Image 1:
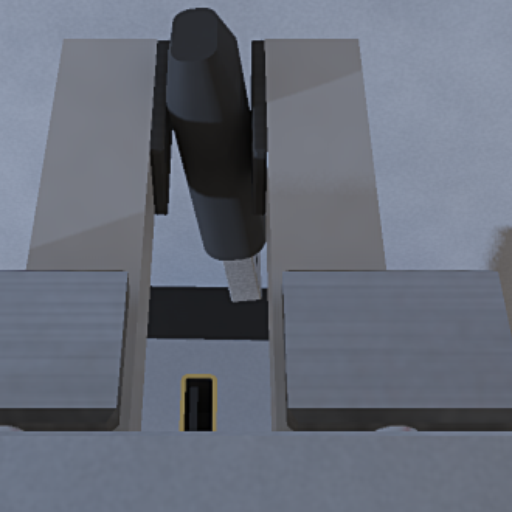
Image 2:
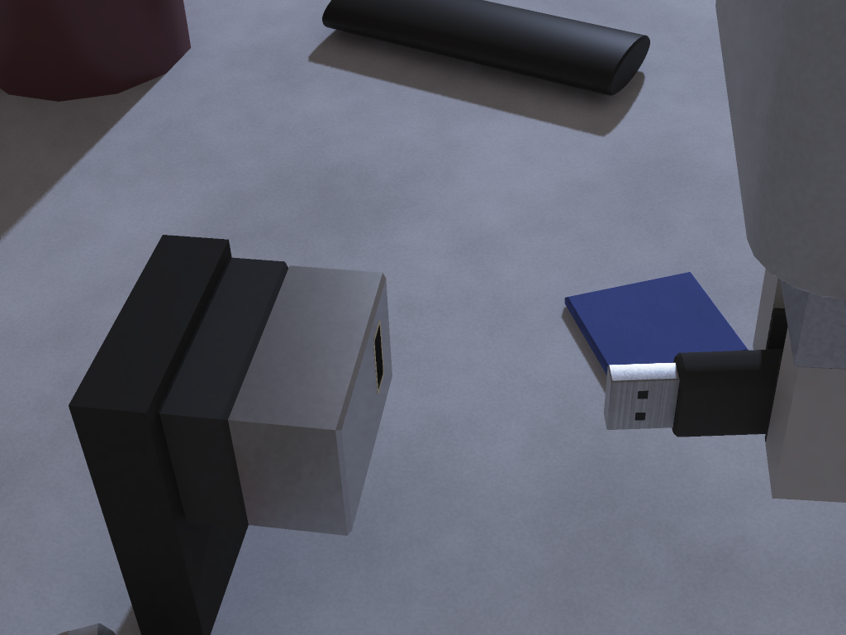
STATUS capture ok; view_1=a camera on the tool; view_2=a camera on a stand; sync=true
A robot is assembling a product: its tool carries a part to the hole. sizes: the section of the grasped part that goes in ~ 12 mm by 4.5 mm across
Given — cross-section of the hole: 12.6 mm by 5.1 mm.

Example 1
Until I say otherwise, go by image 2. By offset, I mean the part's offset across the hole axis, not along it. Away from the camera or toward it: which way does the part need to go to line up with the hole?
away
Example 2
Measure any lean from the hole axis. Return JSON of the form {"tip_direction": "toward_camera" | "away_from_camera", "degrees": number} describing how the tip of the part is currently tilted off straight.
{"tip_direction": "toward_camera", "degrees": 7}
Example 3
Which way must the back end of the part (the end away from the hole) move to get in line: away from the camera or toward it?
Toward it
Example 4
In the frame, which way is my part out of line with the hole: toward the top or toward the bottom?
bottom
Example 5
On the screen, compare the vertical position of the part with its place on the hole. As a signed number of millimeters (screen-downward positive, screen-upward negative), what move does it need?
-3.7 mm
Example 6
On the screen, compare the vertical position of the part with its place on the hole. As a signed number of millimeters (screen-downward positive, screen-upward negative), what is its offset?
+3.7 mm
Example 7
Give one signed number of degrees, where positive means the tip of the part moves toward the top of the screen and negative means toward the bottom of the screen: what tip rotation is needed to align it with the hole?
7
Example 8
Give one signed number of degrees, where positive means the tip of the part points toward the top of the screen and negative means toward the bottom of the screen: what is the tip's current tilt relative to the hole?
-7
